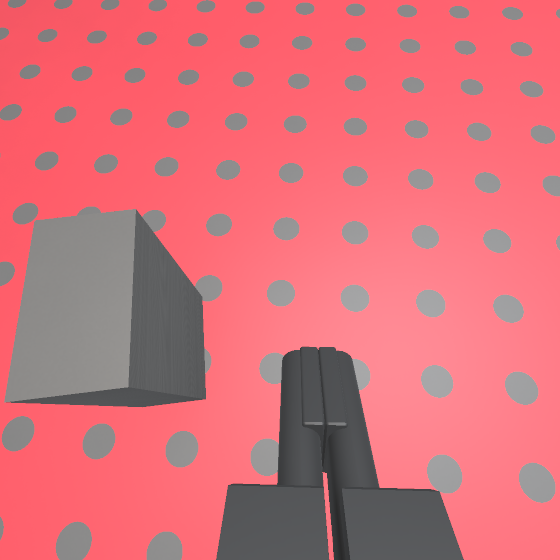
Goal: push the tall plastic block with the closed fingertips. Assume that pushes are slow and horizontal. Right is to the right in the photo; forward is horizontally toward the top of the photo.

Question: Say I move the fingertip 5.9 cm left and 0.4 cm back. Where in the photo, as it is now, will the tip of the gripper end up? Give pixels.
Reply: [161, 380]

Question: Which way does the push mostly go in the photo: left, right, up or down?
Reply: left

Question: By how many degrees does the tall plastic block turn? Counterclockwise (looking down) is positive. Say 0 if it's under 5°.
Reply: -46
